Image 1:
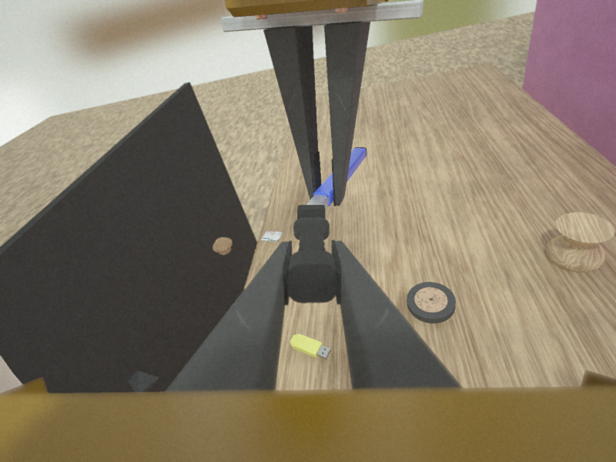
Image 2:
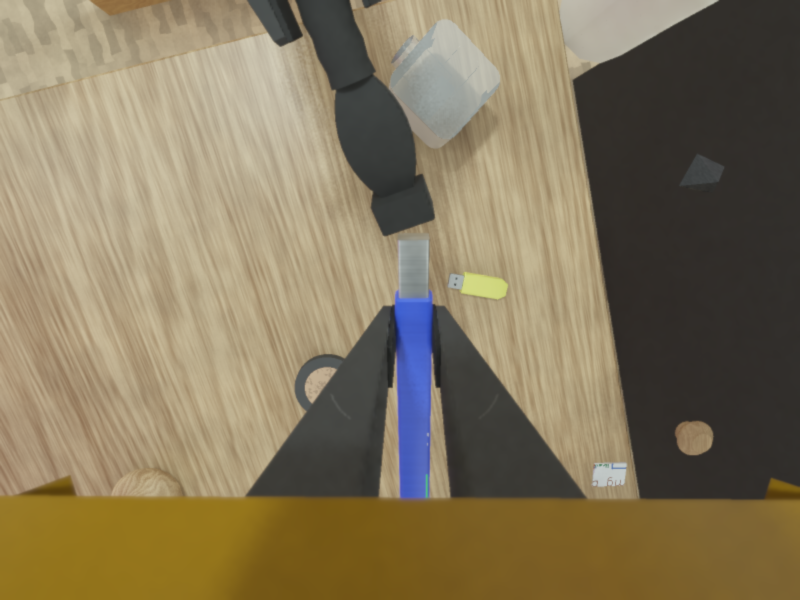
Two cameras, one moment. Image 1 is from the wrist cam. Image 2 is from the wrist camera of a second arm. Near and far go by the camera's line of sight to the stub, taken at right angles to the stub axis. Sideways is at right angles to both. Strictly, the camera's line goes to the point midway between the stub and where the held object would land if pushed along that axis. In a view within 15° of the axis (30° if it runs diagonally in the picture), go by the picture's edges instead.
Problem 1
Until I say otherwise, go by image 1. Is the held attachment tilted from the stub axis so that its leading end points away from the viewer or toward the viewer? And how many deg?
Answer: away, 19.2°

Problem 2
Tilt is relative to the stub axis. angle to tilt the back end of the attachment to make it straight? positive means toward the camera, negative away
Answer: -19.2°

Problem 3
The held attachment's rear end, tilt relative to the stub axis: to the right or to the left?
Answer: right

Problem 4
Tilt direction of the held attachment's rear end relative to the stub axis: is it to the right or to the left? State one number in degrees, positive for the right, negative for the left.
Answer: +10.1

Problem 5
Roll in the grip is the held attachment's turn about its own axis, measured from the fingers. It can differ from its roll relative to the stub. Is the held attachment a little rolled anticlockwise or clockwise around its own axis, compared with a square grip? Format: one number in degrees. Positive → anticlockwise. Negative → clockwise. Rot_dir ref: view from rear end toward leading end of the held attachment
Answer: 0.0
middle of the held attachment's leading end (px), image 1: [311, 215]
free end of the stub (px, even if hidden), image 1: [312, 211]
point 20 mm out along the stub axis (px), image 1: [298, 228]
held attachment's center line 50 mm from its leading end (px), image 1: [311, 252]
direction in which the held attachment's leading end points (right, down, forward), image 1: [0.00, -0.32, 0.95]
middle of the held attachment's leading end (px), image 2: [408, 219]
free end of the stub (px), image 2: [413, 236]
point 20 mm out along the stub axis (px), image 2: [413, 157]
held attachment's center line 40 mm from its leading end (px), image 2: [343, 55]
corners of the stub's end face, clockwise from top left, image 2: [397, 233], [428, 233], [429, 240], [397, 240]
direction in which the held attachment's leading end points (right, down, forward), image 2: [0.35, 0.77, 0.54]
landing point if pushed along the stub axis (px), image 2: [408, 236]
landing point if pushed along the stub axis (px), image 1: [314, 211]
